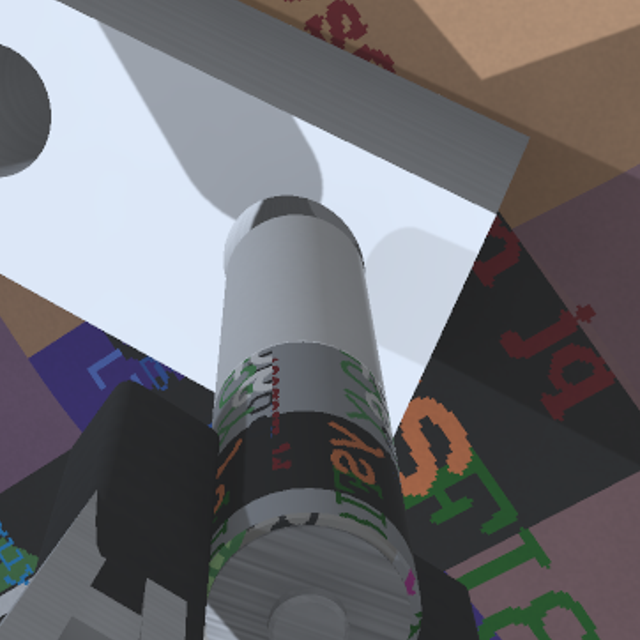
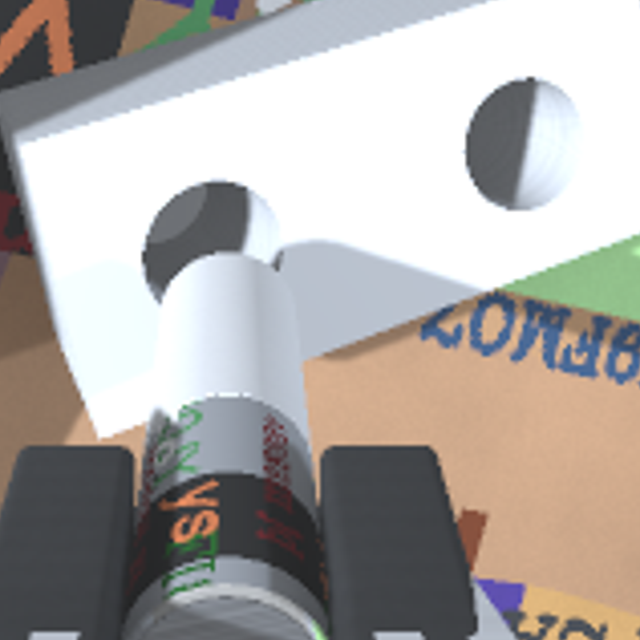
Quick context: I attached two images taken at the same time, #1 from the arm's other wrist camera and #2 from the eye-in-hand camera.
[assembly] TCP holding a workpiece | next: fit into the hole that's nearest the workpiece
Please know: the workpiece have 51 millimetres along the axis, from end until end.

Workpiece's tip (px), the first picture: (295, 278)
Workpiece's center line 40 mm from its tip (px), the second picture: (227, 577)
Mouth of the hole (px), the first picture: (292, 267)
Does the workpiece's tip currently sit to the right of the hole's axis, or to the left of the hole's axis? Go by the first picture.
Right
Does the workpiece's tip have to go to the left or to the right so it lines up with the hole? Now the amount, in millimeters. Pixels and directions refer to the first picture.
Left, 3.1 mm
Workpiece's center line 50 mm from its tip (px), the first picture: (308, 619)
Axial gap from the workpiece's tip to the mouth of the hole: 9.3 mm
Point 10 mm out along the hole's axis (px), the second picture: (239, 280)
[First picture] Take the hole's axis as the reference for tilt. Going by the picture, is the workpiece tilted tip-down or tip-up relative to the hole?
tip-up
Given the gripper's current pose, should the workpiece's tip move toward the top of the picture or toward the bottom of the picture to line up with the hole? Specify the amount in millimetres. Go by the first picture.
Down, 2.4 mm
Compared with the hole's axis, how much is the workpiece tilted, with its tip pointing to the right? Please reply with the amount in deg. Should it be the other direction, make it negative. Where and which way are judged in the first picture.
-18
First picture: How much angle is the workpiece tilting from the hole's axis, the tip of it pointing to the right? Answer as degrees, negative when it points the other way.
-18
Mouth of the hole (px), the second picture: (214, 252)
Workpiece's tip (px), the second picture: (228, 314)
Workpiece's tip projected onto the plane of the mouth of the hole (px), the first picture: (319, 249)
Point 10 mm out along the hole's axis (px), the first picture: (264, 300)
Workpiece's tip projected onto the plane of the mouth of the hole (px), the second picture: (205, 286)
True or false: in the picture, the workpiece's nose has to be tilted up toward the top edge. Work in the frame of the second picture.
False
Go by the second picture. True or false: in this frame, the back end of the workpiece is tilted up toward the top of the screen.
False
